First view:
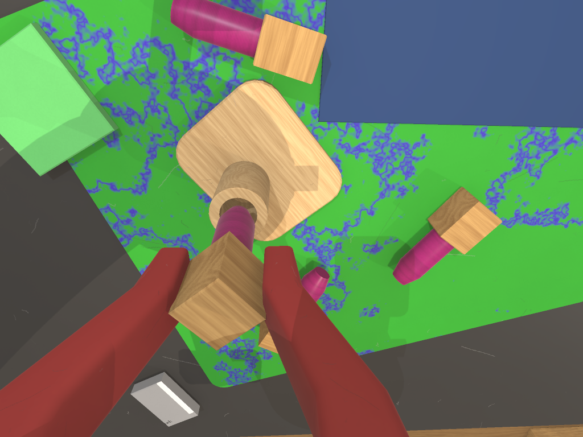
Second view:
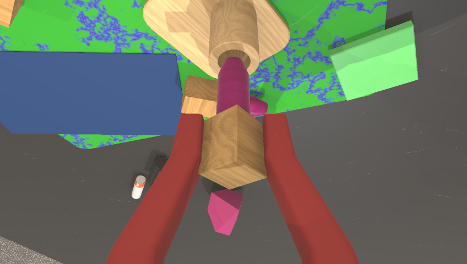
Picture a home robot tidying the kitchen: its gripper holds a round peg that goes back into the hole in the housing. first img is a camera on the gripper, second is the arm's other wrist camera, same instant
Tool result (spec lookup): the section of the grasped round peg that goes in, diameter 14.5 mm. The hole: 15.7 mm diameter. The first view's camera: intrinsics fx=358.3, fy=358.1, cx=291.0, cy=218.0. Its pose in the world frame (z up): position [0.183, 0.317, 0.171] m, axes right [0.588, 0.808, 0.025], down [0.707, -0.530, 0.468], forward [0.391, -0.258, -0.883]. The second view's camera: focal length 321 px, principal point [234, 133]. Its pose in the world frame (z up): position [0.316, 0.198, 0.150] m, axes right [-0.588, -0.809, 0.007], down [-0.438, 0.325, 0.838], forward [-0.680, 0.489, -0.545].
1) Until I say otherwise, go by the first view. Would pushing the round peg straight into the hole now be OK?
Yes. It's lined up and straight, so guide it straight in.

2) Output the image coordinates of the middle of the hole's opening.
[238, 215]

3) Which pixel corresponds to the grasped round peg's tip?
[238, 215]

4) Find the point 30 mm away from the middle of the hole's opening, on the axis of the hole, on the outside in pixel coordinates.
[229, 255]

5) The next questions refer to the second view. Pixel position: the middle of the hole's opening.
[234, 62]

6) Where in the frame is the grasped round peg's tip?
[233, 63]

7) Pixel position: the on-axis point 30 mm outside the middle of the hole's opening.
[234, 112]

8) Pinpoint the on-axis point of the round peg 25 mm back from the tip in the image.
[233, 105]

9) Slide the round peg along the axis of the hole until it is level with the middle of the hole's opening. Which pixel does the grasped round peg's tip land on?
[233, 62]

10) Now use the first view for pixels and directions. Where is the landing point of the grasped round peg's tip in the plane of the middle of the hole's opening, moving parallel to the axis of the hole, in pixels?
[238, 214]

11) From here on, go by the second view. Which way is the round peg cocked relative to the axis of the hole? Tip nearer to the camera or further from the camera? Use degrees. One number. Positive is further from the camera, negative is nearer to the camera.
0
